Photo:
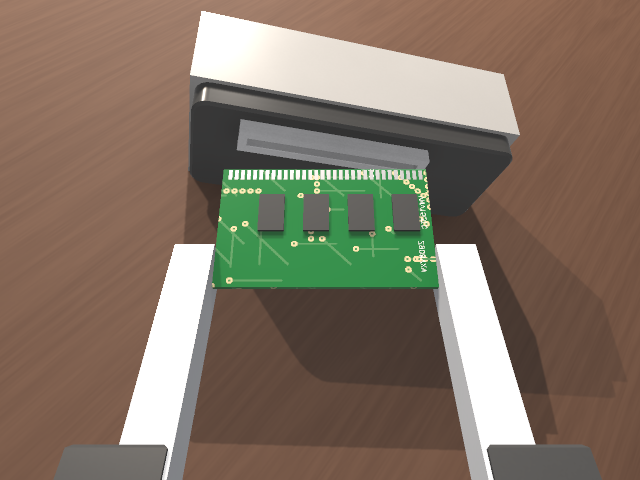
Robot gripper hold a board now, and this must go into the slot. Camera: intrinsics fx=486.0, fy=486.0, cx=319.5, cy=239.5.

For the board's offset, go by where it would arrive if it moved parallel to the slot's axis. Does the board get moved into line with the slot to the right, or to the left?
right
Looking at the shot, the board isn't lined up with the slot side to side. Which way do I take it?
Right
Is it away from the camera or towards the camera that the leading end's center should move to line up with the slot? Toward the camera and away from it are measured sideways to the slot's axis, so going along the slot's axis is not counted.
Away
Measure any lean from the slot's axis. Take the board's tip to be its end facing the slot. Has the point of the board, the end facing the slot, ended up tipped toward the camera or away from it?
Toward the camera
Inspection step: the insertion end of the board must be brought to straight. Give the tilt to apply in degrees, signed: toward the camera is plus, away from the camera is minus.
-4°
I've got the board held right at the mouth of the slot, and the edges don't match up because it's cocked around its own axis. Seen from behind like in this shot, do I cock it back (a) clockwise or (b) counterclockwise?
a
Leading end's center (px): (324,170)
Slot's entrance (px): (334,156)
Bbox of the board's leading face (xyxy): [227, 169, 422, 172]
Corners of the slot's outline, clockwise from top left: (247,139), (418,166), (414,171), (246,145)
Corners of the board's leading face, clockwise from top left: (227,169), (422,169), (421,172), (228,171)
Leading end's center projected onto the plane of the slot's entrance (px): (324,116)
